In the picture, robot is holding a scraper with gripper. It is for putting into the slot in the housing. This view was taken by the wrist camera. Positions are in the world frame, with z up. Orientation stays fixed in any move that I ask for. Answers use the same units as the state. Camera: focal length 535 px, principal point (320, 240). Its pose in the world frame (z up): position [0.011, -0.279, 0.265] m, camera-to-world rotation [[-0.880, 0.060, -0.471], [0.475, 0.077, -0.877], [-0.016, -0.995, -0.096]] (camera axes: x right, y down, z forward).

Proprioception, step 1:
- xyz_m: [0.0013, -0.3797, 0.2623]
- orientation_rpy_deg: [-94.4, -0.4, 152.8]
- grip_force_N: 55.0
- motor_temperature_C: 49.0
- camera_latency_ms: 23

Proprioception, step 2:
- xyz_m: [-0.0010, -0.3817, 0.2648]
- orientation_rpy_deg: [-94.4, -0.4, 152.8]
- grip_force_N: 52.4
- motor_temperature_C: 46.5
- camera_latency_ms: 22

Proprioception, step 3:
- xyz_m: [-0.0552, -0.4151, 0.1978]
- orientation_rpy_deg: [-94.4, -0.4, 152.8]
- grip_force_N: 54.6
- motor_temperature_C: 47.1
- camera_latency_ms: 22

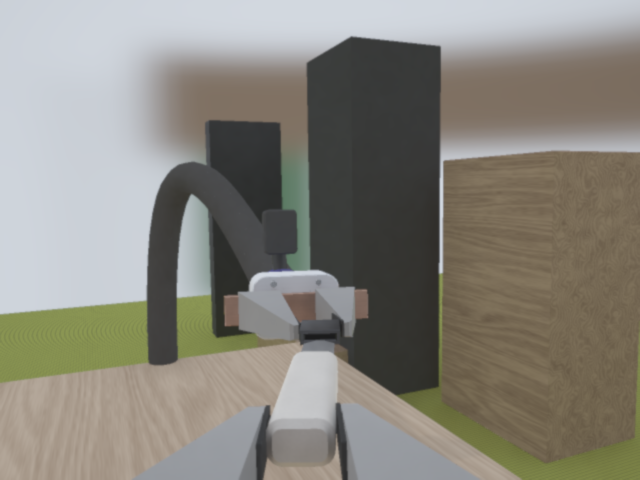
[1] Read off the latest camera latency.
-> 22 ms
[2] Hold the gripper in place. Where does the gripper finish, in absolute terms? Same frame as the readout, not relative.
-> [-0.0552, -0.4151, 0.1978]
